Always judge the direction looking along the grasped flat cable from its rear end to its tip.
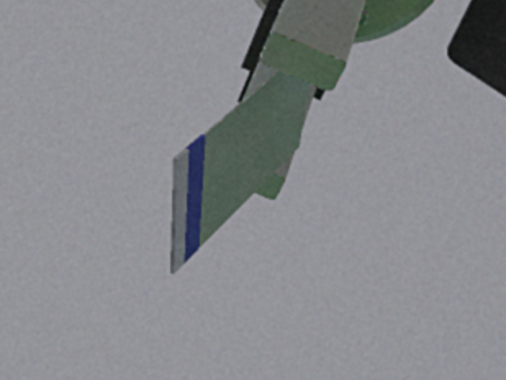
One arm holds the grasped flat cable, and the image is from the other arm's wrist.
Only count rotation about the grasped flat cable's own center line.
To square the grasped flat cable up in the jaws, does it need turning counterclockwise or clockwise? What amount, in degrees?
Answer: 17° counterclockwise
